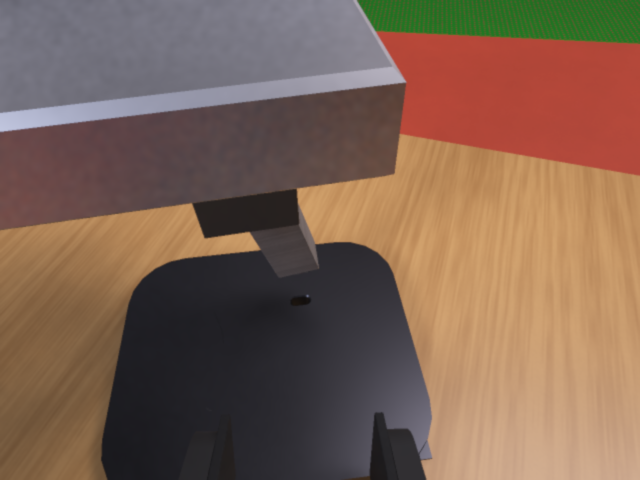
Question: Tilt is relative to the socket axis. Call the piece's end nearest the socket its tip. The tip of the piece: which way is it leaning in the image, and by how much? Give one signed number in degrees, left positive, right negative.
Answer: -12°
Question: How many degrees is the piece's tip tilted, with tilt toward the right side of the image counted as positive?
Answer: 12°
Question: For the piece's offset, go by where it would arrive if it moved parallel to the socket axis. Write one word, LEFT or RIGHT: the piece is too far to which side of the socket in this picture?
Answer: RIGHT
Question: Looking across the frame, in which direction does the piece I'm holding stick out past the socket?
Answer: To the right.
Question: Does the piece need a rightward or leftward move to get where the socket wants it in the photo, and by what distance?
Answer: Leftward, 2 mm
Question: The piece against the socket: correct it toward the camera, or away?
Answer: toward the camera
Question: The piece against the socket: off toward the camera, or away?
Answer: away
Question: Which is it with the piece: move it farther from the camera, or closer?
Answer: Move it closer to the camera, 2 mm.
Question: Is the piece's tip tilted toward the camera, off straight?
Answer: No.
